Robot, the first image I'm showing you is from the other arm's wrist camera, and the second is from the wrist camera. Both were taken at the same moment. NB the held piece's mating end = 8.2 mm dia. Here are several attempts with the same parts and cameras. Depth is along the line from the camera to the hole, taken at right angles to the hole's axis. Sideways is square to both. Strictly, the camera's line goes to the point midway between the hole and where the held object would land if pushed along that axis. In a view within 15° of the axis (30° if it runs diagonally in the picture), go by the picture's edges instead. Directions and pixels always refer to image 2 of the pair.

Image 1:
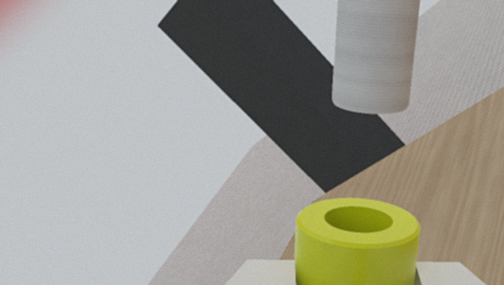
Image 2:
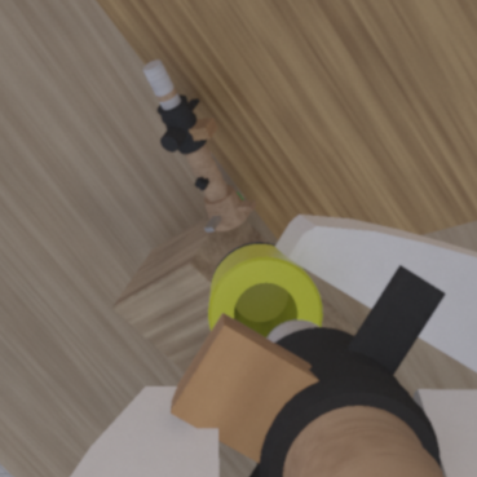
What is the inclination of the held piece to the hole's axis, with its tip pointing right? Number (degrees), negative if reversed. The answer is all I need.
-2
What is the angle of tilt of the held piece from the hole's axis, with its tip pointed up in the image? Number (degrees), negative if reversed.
+1
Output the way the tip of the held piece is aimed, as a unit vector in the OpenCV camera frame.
[-0.10, -0.16, 0.98]

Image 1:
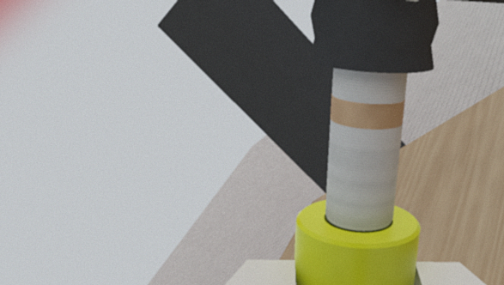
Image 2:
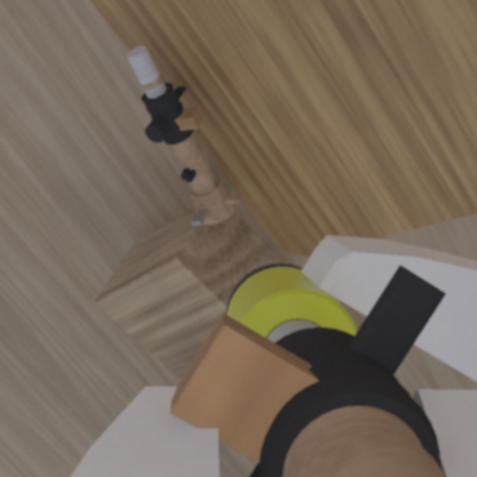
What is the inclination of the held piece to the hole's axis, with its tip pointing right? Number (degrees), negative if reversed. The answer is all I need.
0
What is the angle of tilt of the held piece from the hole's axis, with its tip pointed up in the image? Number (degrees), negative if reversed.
0
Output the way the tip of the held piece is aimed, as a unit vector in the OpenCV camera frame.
[-0.10, -0.16, 0.98]

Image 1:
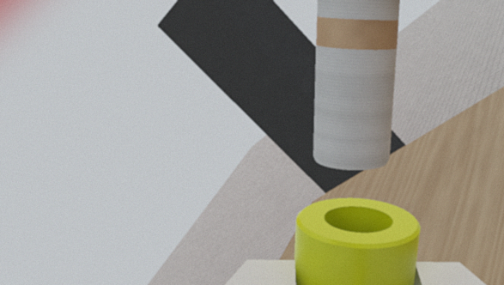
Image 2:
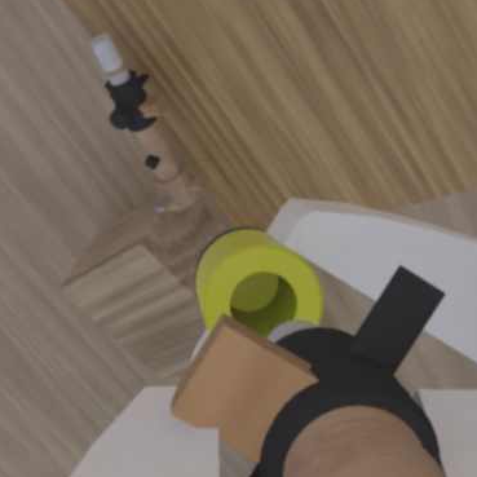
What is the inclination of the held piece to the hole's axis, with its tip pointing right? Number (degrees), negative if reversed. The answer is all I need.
+2
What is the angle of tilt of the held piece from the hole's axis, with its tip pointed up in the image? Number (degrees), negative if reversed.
0
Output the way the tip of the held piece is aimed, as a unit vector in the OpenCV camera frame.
[-0.10, -0.16, 0.98]

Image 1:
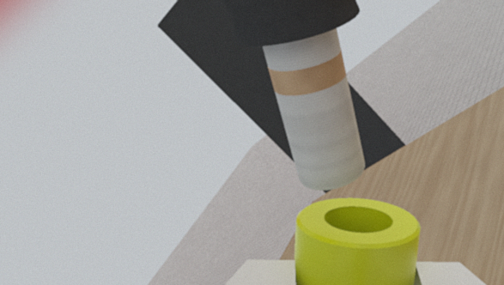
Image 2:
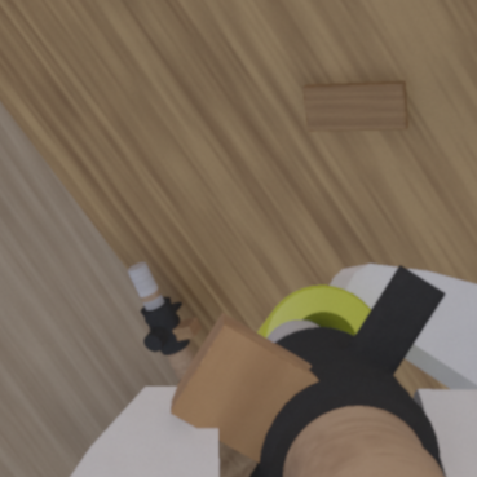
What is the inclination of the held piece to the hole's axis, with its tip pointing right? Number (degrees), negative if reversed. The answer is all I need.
+1
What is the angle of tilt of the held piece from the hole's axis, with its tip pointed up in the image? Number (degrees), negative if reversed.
+18
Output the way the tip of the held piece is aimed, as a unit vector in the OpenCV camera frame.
[-0.10, -0.16, 0.98]

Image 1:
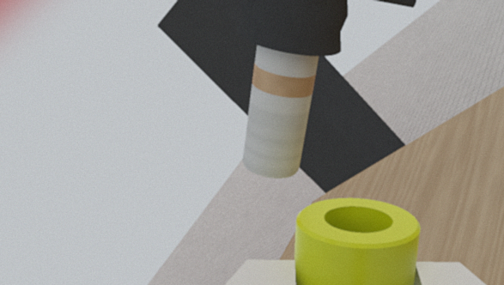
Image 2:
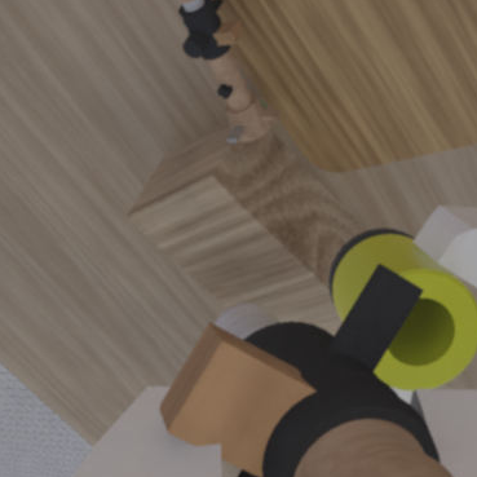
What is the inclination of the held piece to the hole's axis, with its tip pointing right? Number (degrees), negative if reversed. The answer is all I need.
-10
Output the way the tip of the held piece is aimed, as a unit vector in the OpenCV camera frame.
[-0.26, -0.24, 0.94]
